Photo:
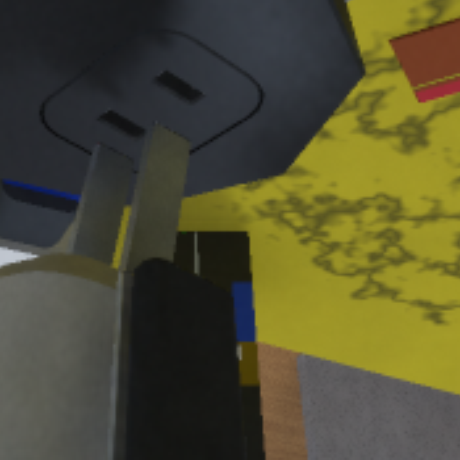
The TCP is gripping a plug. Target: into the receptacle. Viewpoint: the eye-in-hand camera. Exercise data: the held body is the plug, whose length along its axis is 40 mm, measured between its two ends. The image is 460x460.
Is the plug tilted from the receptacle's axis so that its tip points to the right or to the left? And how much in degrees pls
right, 8 degrees
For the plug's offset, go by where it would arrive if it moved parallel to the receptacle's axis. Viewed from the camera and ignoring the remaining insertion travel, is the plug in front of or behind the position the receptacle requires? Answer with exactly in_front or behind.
in_front
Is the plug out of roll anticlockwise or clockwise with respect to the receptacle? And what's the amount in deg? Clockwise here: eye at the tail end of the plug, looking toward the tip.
anticlockwise, 2 degrees
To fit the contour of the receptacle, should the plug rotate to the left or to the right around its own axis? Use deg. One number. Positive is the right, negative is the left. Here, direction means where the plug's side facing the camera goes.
2
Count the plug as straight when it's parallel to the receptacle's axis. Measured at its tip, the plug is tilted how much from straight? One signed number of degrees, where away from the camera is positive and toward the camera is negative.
-10°
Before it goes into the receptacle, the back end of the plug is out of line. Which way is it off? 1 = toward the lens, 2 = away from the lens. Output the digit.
2
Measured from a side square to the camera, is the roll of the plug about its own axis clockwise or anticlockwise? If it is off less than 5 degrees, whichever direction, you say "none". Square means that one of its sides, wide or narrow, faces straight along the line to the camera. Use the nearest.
clockwise
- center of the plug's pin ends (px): x=141, y=141
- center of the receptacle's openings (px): x=150, y=107
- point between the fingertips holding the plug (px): x=82, y=340
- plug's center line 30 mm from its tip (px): x=79, y=435
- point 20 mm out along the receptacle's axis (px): x=141, y=249
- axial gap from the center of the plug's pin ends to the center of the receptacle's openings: 7.8 mm
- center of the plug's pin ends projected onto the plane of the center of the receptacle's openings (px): x=145, y=92
